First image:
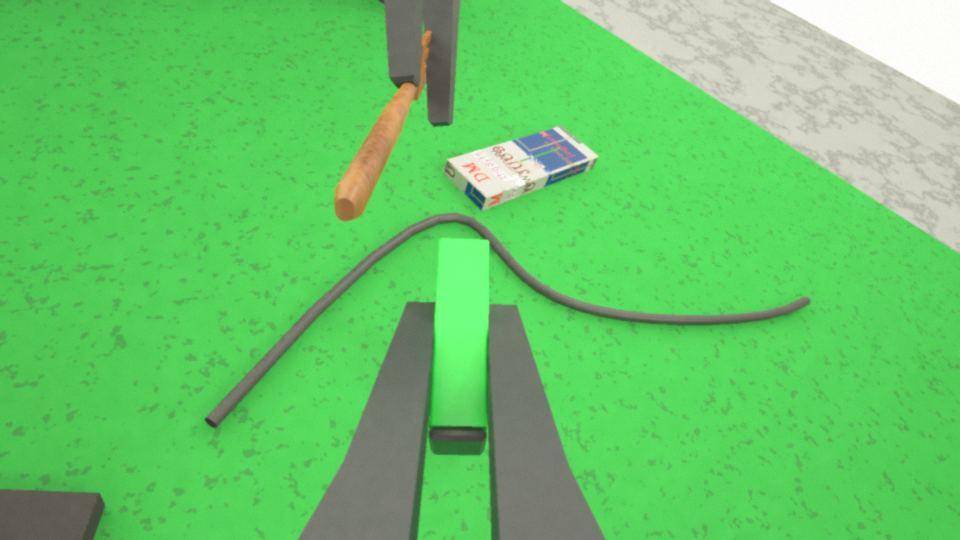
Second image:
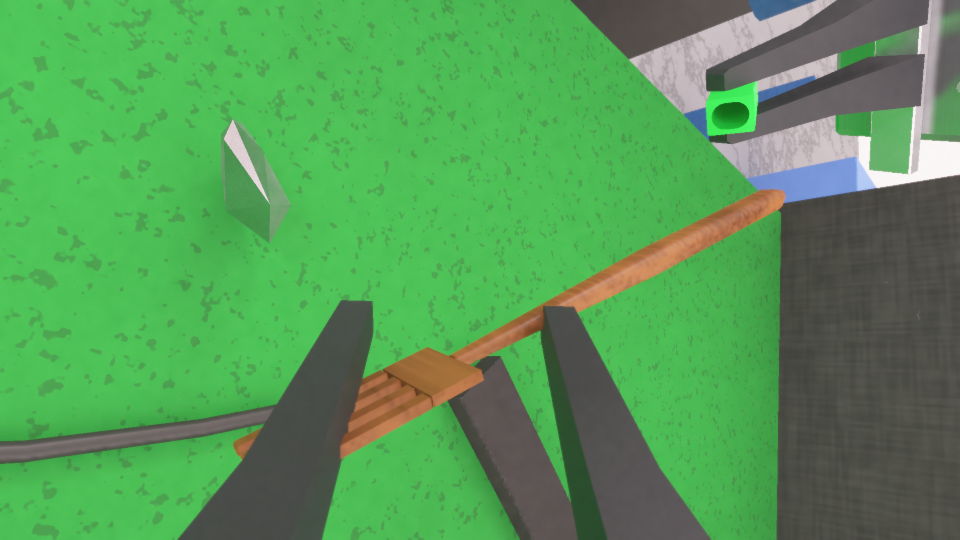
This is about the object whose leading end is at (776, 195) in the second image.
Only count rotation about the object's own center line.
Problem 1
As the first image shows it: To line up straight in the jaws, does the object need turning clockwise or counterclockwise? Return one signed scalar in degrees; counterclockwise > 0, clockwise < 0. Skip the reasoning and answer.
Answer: 26.5
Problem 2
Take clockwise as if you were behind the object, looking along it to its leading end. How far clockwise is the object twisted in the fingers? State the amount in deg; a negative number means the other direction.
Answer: -26.5
